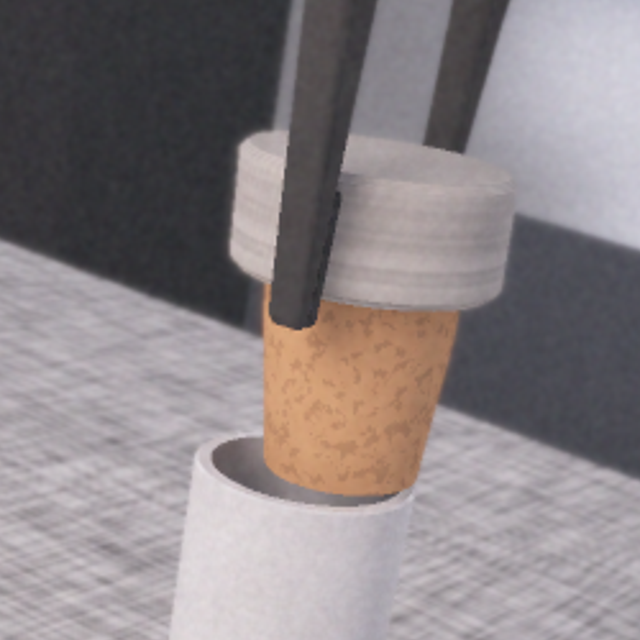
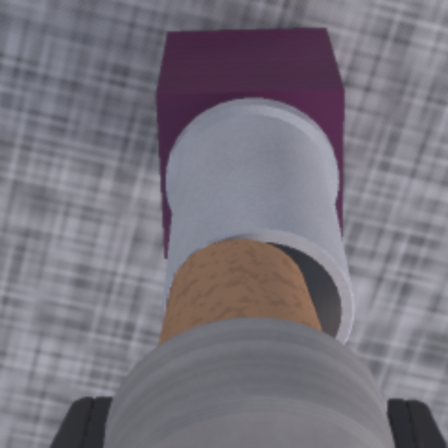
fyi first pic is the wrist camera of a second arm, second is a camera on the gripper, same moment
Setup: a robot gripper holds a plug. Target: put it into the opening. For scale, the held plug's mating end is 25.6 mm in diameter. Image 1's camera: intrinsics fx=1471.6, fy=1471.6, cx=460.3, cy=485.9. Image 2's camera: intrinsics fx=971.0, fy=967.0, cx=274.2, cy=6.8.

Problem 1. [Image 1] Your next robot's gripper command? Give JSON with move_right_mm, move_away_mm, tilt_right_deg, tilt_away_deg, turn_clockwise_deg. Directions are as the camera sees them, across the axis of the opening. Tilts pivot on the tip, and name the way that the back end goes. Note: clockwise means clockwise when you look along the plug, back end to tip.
{"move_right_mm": -4.6, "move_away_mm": -1.9, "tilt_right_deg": 2, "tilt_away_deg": 1, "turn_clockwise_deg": 0}
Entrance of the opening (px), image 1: [306, 469]
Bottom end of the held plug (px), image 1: [341, 466]
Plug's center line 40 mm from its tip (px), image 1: [378, 177]
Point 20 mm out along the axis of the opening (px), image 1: [330, 329]
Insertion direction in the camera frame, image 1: [-0.19, 0.93, 0.33]
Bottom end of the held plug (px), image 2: [238, 297]
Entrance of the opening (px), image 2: [258, 314]
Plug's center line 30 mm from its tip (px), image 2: [247, 444]
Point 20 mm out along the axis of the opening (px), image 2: [262, 403]
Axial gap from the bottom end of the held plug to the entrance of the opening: 0.7 mm
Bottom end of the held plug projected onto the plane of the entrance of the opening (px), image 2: [237, 294]
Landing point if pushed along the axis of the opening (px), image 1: [340, 470]

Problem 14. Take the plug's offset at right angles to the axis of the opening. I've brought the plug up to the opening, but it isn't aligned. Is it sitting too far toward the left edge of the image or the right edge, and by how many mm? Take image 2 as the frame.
The left edge, 3.2 mm

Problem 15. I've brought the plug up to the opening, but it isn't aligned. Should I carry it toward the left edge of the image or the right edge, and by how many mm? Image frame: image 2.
The right edge, 3.2 mm
